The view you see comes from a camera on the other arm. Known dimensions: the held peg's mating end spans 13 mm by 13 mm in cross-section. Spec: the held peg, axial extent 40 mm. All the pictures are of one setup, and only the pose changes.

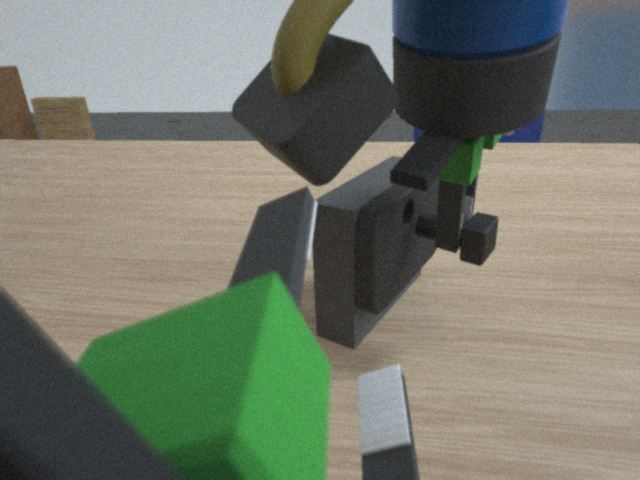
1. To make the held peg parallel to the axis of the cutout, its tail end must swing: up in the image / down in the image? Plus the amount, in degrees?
up, 2°
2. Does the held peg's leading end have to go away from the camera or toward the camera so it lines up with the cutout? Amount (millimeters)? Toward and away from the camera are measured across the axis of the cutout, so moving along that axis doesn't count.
toward, 9 mm
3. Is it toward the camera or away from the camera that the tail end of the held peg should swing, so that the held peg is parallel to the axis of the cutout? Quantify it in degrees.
away, 4°
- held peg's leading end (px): [420, 224]

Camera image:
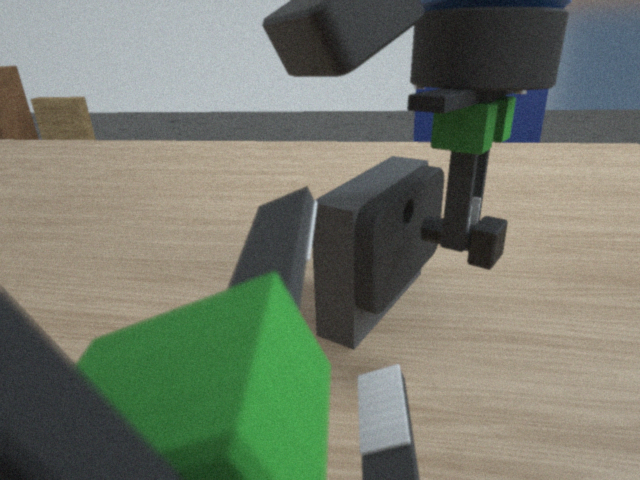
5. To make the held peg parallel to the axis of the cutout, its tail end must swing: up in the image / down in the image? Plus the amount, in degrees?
up, 1°
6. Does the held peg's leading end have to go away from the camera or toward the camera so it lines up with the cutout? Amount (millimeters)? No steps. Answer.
toward, 1 mm
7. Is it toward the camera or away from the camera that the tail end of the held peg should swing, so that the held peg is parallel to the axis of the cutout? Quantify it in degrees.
away, 3°
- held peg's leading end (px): [425, 227]

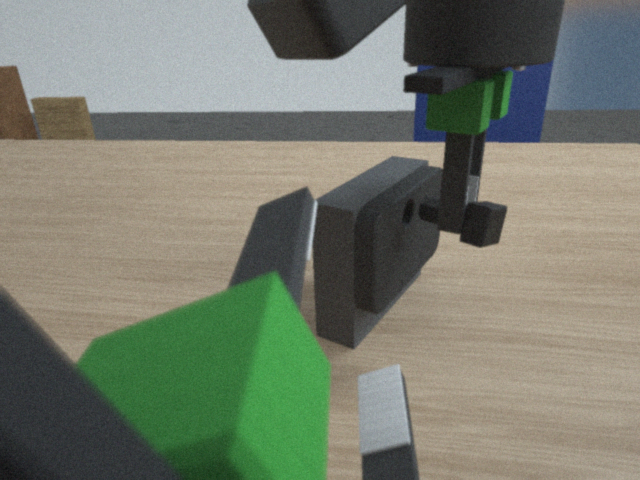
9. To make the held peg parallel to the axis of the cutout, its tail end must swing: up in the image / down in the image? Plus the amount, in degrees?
up, 5°
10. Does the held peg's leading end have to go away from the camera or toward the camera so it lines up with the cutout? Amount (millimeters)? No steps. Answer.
away, 1 mm
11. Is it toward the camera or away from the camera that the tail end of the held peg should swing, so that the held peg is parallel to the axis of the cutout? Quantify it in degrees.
away, 11°
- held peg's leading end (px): [425, 207]

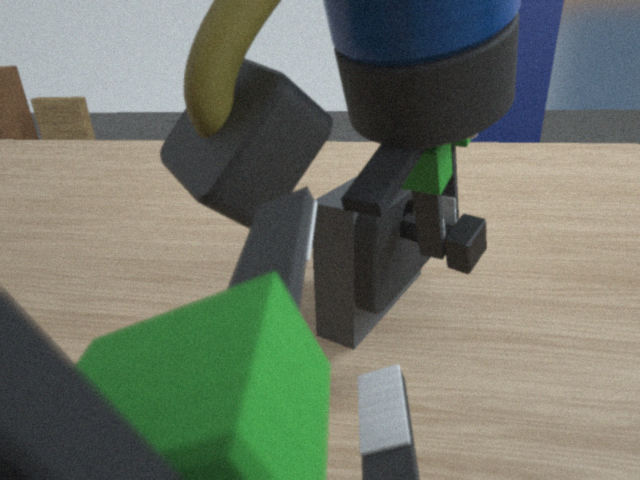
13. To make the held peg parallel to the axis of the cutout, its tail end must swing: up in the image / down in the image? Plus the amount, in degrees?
up, 4°
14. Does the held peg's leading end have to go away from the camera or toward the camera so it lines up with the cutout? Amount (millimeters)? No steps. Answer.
away, 12 mm
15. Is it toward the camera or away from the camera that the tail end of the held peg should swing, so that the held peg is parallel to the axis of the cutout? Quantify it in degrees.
away, 7°
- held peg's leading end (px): [406, 225]

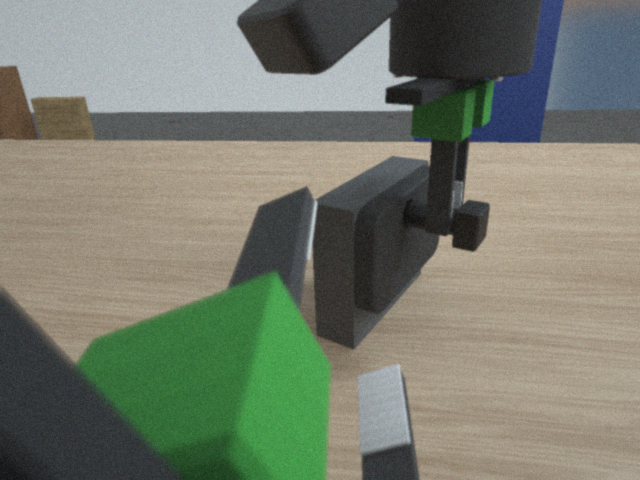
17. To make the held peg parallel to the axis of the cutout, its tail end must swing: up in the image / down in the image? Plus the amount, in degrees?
0°
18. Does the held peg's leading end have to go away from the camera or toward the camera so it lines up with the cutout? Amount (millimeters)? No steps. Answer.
0 mm
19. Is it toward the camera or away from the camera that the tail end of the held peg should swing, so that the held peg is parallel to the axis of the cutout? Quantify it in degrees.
0°
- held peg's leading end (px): [410, 213]

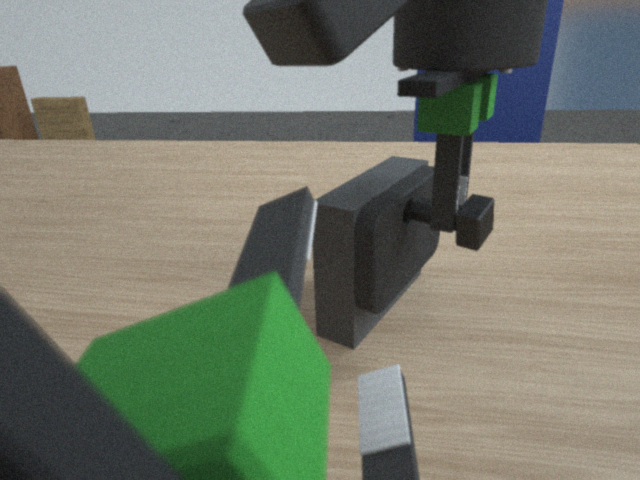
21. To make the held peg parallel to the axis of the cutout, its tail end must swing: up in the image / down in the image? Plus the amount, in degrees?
up, 2°
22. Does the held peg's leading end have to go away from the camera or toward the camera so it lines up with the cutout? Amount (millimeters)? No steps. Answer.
0 mm
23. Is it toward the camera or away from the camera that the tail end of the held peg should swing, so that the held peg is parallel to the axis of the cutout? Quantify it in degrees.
away, 6°
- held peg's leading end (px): [415, 208]

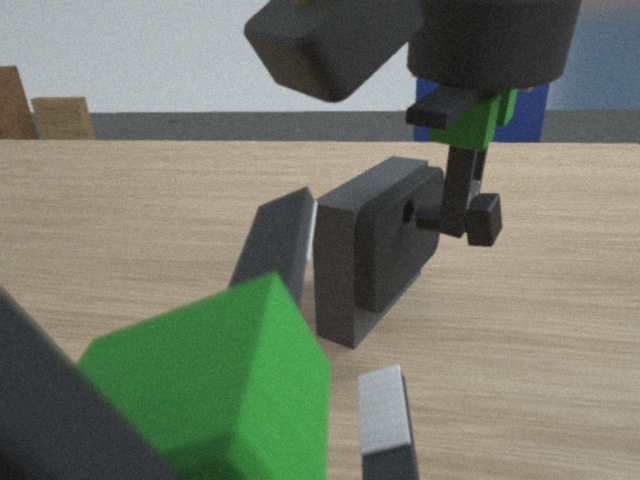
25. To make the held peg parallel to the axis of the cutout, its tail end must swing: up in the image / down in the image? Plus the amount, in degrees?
down, 9°
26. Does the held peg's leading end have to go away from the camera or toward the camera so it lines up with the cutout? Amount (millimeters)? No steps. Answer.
away, 2 mm
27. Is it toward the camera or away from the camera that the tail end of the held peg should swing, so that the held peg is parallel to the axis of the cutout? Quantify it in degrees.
away, 4°
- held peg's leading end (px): [420, 217]
